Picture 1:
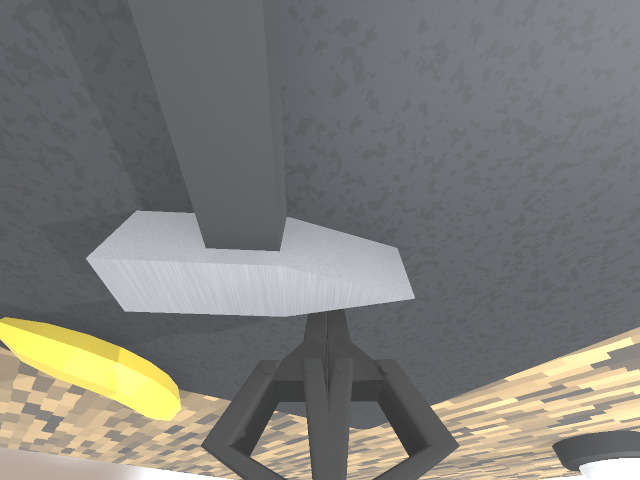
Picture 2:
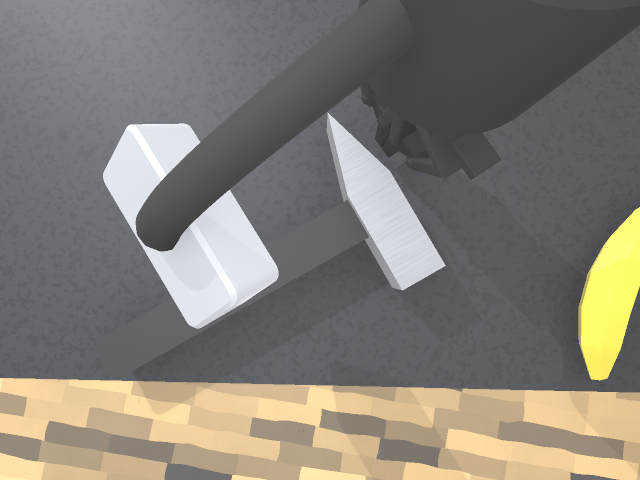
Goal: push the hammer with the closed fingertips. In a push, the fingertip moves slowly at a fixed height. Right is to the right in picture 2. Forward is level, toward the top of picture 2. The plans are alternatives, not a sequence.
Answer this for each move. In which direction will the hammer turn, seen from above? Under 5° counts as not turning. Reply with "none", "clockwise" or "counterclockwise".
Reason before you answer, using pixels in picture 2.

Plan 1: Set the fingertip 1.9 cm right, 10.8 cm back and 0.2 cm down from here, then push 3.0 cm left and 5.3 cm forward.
Center of mass: (367, 220)
Path: (429, 324) to (375, 231)
Looking along the push, its line passes 0.1 cm right of the center of mass.
That leaves almost no lever to turn it.
Answer: none

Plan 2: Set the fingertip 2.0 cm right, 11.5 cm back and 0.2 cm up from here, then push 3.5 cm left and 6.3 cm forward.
Center of mass: (367, 220)
Path: (434, 338) to (369, 226)
Looking along the push, its line passes 0.1 cm left of the center of mass.
That leaves almost no lever to turn it.
Answer: none

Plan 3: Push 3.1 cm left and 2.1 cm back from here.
Center of mass: (367, 220)
Path: (394, 139) to (342, 173)
Looking along the push, its line passes 3.1 cm right of the center of mass.
Pushing on the right turns it counterclockwise.
Answer: counterclockwise
